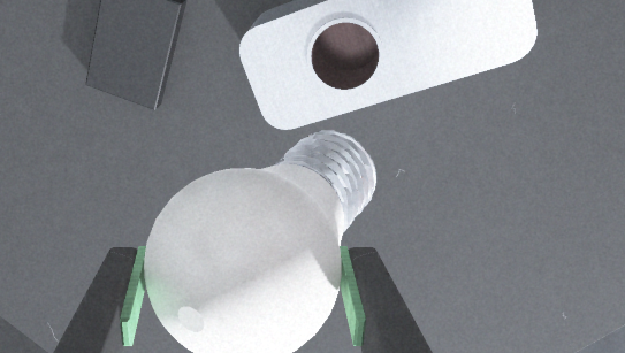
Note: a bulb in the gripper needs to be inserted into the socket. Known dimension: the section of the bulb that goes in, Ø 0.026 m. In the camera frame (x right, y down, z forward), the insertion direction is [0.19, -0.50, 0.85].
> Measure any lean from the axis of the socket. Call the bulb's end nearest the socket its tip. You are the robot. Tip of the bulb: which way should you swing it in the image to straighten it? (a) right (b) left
b
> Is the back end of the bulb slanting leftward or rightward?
It slants leftward.
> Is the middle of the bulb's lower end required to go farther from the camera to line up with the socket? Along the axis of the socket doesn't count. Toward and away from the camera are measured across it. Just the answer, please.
no
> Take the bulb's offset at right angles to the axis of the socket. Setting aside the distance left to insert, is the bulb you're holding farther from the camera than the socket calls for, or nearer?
Farther
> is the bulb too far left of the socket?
no
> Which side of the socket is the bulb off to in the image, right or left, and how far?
Right, 4.3 mm
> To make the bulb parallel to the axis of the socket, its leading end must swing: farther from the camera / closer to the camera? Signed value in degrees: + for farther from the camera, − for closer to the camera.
3
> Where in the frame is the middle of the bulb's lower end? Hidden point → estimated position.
(334, 171)
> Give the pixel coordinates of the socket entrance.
(344, 56)
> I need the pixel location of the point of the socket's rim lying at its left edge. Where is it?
(311, 50)
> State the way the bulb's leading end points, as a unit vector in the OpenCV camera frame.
[0.48, -0.46, 0.75]
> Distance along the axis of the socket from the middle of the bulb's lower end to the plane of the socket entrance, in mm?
92.5 mm
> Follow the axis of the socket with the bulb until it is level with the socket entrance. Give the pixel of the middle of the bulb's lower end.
(352, 74)
